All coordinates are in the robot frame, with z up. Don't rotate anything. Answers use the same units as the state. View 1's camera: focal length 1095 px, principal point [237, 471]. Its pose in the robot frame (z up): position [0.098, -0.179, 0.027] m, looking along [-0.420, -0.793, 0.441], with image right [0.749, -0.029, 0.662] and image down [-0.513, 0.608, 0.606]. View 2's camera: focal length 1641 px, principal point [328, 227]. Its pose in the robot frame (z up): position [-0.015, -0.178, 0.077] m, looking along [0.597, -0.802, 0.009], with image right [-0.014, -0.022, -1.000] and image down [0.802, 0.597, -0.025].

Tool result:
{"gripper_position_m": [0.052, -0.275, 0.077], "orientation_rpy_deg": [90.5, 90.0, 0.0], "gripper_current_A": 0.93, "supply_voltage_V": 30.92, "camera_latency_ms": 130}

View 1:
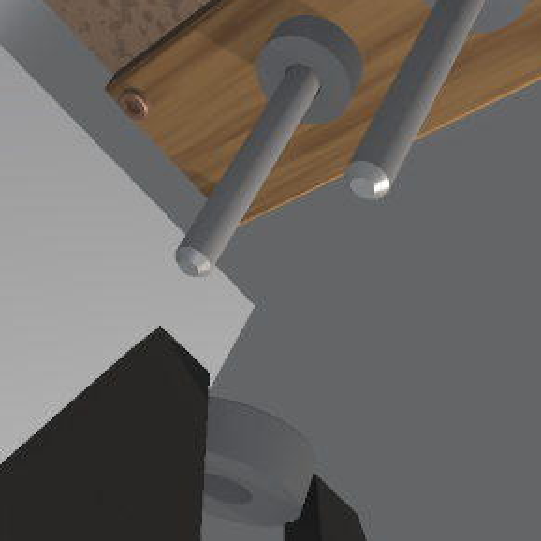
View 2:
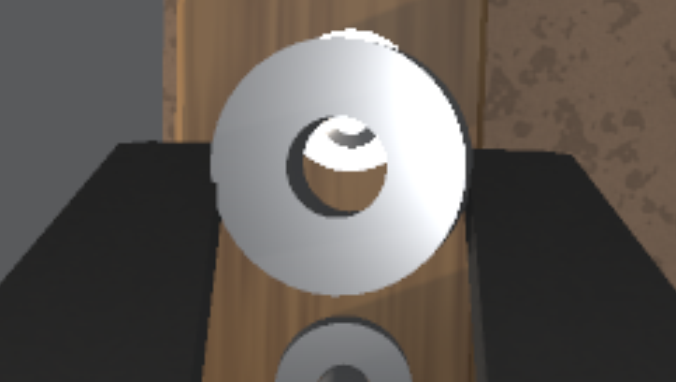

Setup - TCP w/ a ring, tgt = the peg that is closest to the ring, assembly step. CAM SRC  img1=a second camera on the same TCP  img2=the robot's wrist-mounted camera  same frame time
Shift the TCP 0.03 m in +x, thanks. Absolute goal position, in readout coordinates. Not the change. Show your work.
Now at [0.052, -0.275, 0.077]
Move by [0.030, 0.000, 0.000]
x: 0.052 + 0.030 = 0.082
y: -0.275 + 0.000 = -0.275
z: 0.077 + 0.000 = 0.077
So: [0.082, -0.275, 0.077]
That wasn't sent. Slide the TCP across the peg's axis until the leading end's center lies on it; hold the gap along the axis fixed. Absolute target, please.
[0.051, -0.276, 0.077]
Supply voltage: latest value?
30.92 V
